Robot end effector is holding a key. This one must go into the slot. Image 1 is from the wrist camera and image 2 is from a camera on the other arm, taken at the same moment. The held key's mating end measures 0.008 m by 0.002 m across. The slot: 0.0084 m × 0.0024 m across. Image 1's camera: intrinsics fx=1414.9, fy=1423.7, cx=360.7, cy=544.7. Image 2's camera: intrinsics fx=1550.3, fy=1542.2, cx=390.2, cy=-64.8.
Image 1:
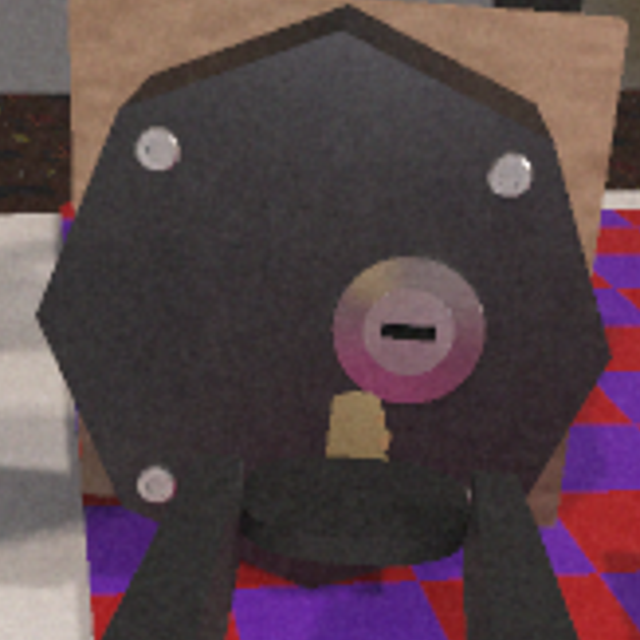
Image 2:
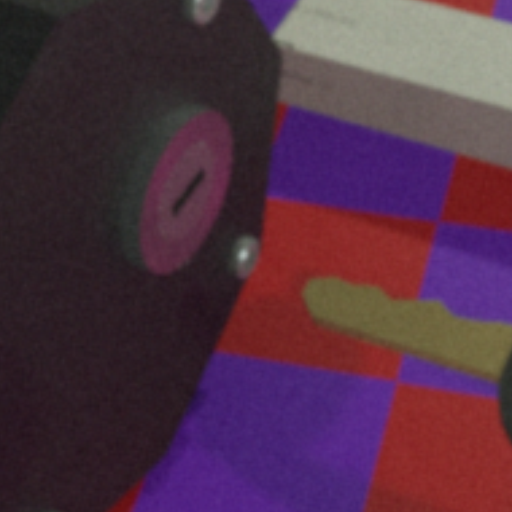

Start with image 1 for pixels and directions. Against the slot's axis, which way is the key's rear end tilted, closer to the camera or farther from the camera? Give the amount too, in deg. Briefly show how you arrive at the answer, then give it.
If it were straight, the key would be seen about 21° from end-on
It's seen about 17° from end-on
Its rear end leans 21 - 17 = 4° closer to the camera, so its tip points farther from the camera
=> closer, 4°

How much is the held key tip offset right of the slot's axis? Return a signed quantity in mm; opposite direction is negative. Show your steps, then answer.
Tip at (361, 398), slot at (408, 332)
Gap along the axis ≈ 22.2 mm
Pushed straight in, it lands at (365, 346)
Its miss has a component of 43.3 px left
Scale that way ≈ 6.47 px/mm
Offset = 43.3 / 6.47 = 6.7 mm
=> -6.7

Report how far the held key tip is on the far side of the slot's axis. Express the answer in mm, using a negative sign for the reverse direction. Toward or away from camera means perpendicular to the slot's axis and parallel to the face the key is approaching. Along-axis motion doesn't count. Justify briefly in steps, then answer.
Image 1: tip at (361, 398), slot at (408, 332)
Image 2: tip at (307, 290), slot at (188, 192)
Let g be the gap along the axis, d the offset away from image 1's camera, and s the offset to the right in image 1
s ≈ -6.7 mm
In image 1 it looks 9.1 mm out along the axis: 0.32 g + 0.95 d + 0.04 s = 9.1
In image 2 it looks 19.3 mm out along the axis: 0.9 g + 0.37 d + 0.23 s = 19.3
Solving: g = 22.2 mm, d = 2.4 mm
=> 2.4

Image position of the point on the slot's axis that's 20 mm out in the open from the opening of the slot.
(409, 378)

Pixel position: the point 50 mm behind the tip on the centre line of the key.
(353, 534)

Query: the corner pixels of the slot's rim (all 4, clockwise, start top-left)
(382, 322), (436, 326), (435, 341), (380, 337)

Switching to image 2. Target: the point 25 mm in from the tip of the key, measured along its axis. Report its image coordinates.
(481, 345)

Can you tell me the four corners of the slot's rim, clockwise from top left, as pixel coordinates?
(202, 165), (204, 177), (173, 219), (170, 207)

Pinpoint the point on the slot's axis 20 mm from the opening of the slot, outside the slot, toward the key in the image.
(314, 236)

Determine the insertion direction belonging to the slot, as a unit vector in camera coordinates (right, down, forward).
[-0.90, -0.24, 0.37]

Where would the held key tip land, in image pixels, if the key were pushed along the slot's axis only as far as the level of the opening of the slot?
(165, 238)

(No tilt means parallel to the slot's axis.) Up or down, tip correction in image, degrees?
Up 3°
